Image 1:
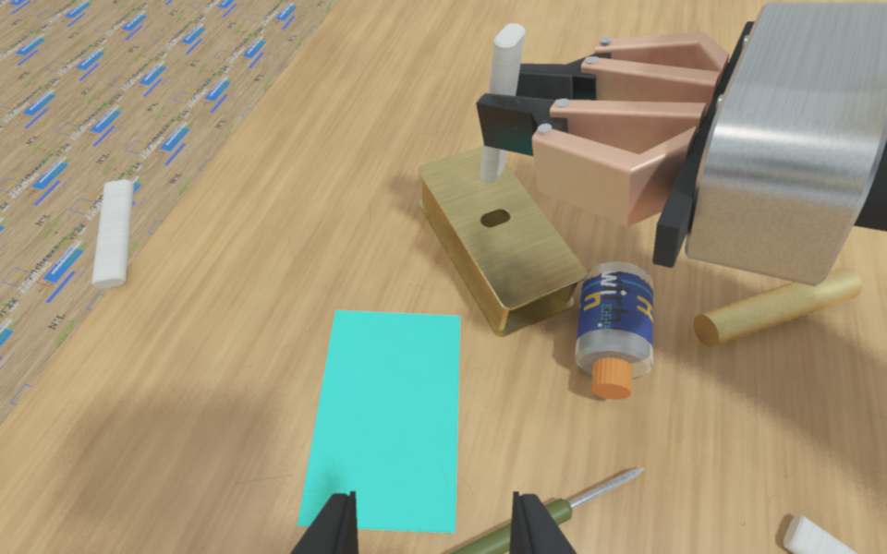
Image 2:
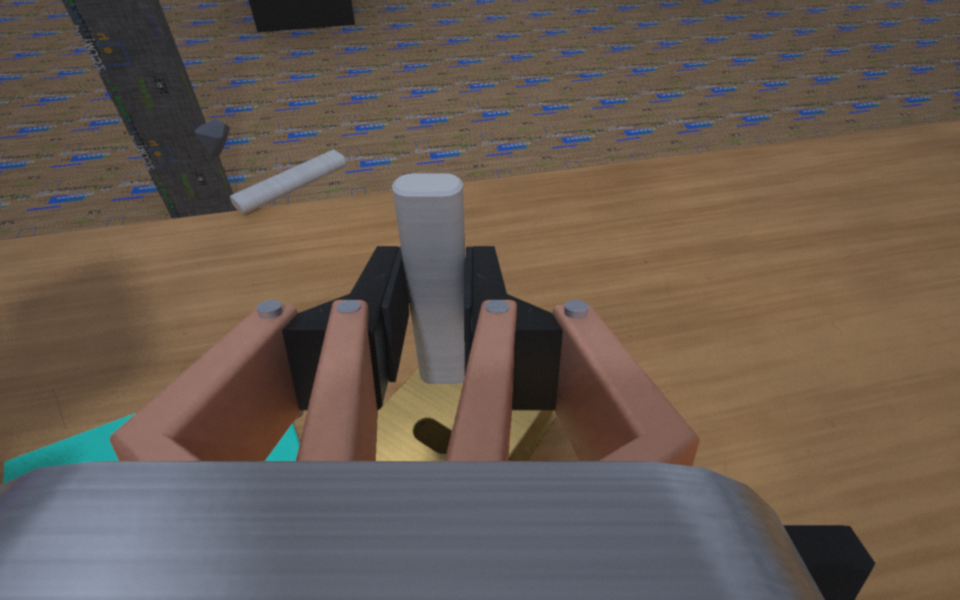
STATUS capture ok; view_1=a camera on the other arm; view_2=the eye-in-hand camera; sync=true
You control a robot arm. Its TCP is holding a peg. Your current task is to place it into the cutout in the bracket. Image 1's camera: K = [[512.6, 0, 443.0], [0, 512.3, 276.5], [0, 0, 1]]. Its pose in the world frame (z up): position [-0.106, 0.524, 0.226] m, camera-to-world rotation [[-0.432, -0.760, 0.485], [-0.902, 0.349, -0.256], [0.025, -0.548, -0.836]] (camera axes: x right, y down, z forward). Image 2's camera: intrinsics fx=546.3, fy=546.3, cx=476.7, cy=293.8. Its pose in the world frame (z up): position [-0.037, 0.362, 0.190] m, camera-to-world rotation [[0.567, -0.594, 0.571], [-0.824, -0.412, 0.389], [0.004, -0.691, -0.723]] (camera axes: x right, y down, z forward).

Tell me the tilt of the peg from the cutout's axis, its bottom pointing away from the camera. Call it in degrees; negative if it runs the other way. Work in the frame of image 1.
1
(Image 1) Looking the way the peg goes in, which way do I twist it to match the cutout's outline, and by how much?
Clockwise, 35°
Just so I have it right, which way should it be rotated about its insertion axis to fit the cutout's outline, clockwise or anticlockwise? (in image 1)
Clockwise
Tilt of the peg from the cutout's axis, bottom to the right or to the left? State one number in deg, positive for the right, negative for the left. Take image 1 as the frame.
1
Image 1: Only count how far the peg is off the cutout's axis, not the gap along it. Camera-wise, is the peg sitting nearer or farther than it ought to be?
farther
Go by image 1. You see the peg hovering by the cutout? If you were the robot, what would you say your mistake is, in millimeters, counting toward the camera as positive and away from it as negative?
-6.0 mm
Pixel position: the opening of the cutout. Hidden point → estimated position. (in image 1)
(495,217)
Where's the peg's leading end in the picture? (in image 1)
(492,172)
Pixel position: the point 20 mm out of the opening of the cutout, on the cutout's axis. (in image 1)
(500,190)
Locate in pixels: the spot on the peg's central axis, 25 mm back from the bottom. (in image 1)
(497,131)
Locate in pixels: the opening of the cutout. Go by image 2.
(434,435)
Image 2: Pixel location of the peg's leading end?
(444,374)
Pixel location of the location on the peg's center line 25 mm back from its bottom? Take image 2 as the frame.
(439,319)
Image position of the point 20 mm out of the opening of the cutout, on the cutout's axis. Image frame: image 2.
(431,401)
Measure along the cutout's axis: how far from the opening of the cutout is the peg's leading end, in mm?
24.6 mm
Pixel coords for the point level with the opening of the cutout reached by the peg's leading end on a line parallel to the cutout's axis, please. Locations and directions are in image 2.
(447,417)
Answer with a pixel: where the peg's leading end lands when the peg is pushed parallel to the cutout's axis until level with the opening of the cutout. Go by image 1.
(487,207)
